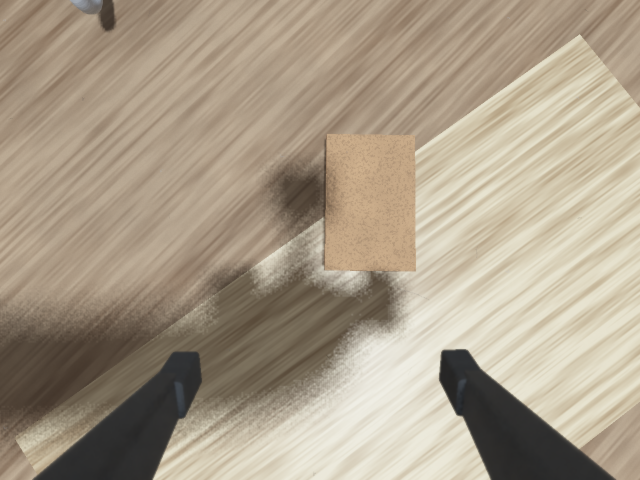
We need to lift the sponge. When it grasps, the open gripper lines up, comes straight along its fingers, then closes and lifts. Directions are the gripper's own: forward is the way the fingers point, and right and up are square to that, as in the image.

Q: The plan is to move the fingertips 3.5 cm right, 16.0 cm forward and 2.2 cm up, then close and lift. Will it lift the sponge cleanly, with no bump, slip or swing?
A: Yes
